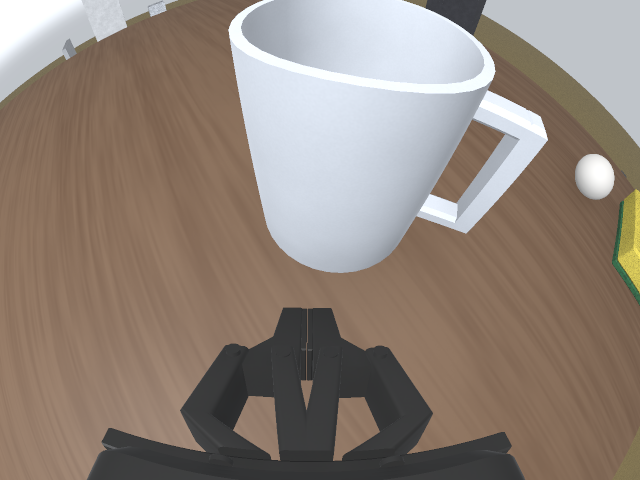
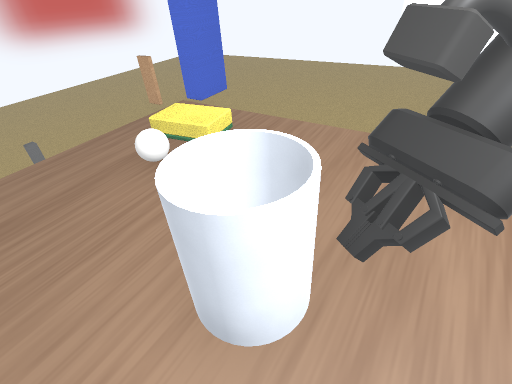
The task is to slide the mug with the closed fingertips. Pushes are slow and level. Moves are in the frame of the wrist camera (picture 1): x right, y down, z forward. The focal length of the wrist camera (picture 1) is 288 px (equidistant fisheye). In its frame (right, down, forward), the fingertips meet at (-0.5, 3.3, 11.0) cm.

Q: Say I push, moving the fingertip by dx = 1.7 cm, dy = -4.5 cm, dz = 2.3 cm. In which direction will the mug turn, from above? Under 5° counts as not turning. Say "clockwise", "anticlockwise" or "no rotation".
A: no rotation

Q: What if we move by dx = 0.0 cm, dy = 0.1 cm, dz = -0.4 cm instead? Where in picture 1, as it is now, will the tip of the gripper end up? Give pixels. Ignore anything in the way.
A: (306, 327)
